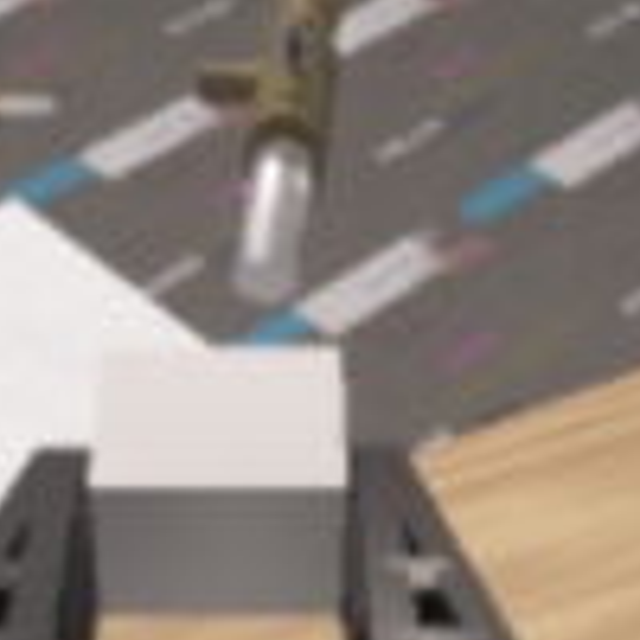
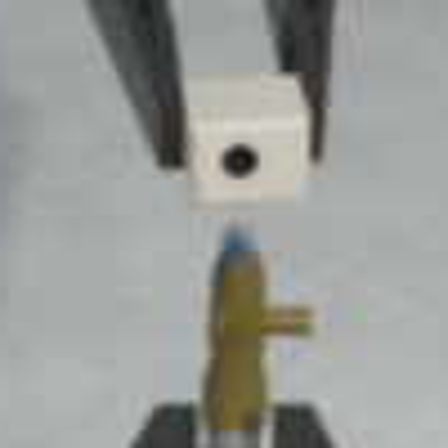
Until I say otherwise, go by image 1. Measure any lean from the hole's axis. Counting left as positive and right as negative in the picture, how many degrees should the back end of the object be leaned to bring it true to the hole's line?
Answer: 7.1°
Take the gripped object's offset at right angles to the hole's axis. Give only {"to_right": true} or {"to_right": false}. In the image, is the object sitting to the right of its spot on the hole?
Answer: {"to_right": true}
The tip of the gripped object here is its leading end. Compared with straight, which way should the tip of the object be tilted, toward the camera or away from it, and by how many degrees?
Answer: Toward the camera, 7.7°
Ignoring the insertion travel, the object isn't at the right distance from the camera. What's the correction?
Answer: Bring it closer to the camera.
